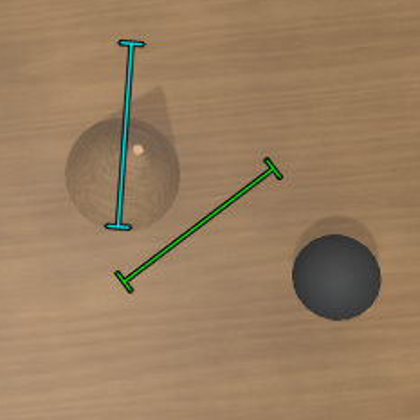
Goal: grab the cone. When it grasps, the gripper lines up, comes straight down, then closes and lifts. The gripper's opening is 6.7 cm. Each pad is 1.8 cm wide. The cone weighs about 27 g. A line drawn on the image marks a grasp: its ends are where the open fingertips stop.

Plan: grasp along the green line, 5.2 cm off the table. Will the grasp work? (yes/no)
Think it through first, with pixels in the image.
Open fingertips: (124, 281) and (273, 168)
Way in: clear.
Between the pads: nothing. They close 1.6 cm to the side of it.
Answer: no
